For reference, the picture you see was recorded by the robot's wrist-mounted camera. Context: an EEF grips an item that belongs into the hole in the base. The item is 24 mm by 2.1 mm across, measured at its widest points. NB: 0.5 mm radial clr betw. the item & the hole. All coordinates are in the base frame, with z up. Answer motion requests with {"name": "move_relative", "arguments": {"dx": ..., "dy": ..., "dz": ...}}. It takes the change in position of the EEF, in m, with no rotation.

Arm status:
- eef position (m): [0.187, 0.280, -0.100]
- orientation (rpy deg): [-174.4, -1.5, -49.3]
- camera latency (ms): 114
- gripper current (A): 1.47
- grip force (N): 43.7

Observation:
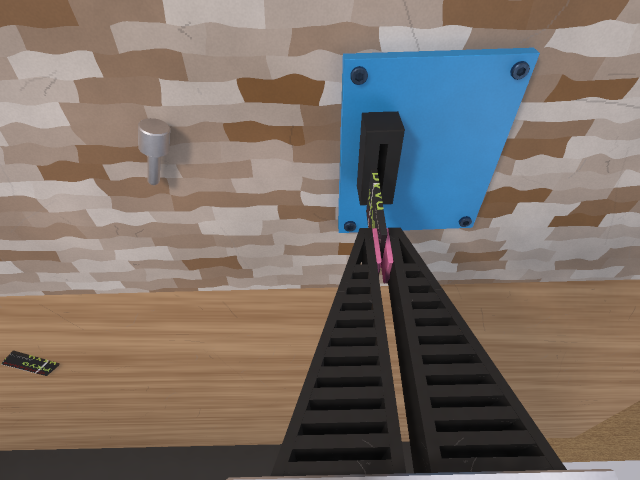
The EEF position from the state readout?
[0.187, 0.280, -0.100]

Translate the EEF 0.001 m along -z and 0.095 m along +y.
{"name": "move_relative", "arguments": {"dx": 0.000, "dy": 0.095, "dz": -0.001}}

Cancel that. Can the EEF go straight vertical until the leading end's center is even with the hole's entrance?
{"name": "move_relative", "arguments": {"dx": 0.000, "dy": 0.000, "dz": -0.004}}
